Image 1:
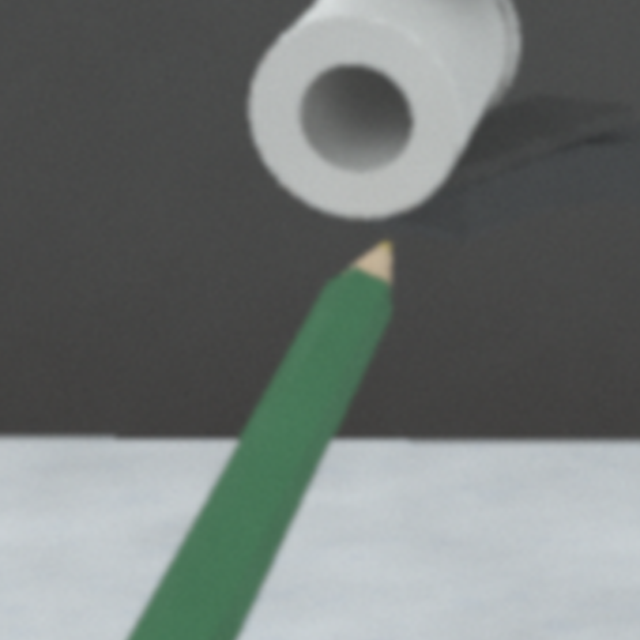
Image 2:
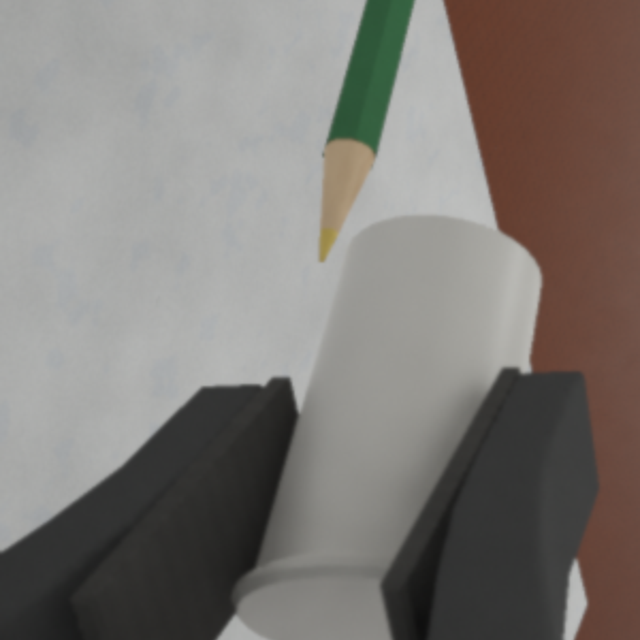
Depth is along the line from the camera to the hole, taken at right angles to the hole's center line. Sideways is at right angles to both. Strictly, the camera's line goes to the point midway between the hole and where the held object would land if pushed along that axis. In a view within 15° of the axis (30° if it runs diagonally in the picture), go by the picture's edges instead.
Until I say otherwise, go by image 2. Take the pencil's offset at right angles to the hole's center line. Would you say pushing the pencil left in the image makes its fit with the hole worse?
Yes
